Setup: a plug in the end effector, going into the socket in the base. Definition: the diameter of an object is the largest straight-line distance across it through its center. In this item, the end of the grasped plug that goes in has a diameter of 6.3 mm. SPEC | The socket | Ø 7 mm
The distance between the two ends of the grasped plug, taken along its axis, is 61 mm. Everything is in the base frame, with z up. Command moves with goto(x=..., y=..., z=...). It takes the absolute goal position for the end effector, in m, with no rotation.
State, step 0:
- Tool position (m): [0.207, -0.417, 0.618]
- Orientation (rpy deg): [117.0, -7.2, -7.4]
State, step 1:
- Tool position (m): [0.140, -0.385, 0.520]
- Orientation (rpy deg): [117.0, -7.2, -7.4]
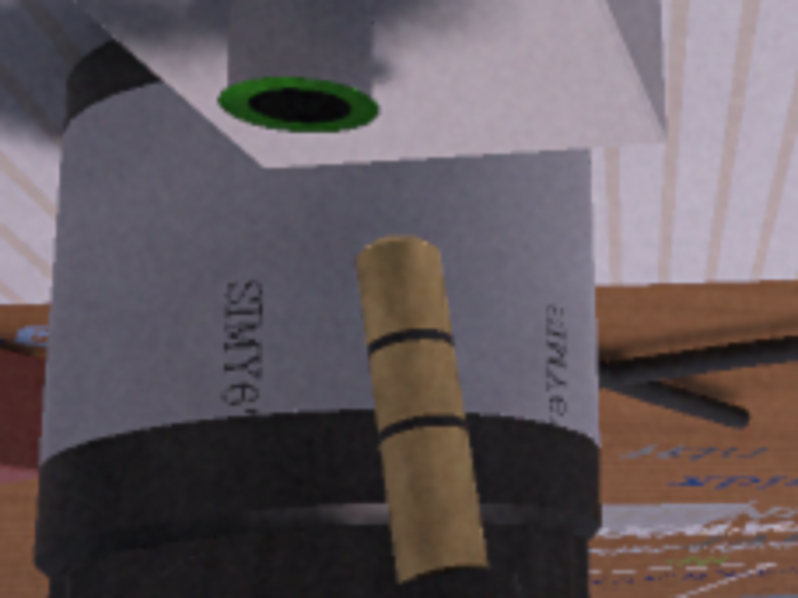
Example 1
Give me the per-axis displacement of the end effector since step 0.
[-0.067, 0.032, -0.098]
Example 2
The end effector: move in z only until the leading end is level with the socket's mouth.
goto(x=0.140, y=-0.385, z=0.512)
